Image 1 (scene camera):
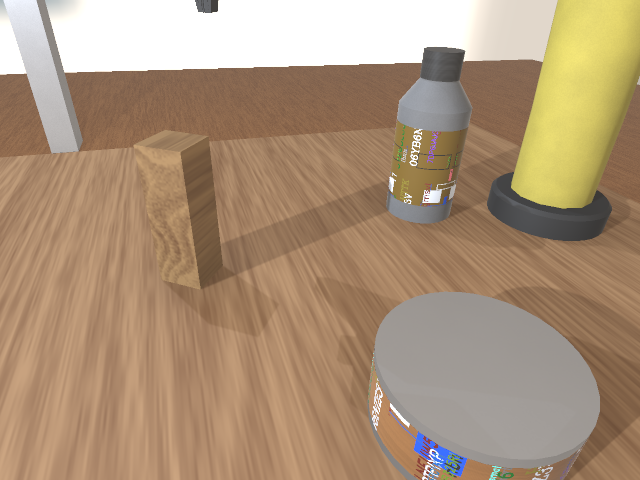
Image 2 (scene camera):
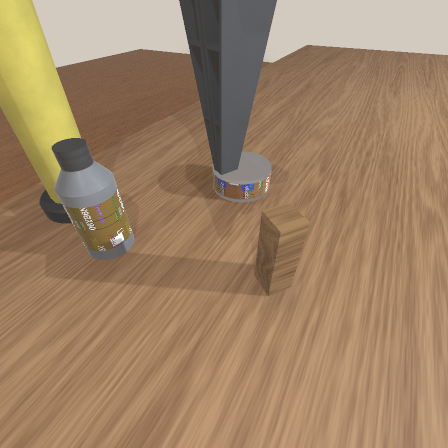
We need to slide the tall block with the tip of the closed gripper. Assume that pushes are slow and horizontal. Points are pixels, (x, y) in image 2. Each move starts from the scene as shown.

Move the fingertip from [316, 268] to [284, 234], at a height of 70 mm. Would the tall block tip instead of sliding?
Yes.

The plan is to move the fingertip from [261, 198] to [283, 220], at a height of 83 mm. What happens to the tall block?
It starts to tip over.

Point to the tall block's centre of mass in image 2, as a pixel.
[278, 252]
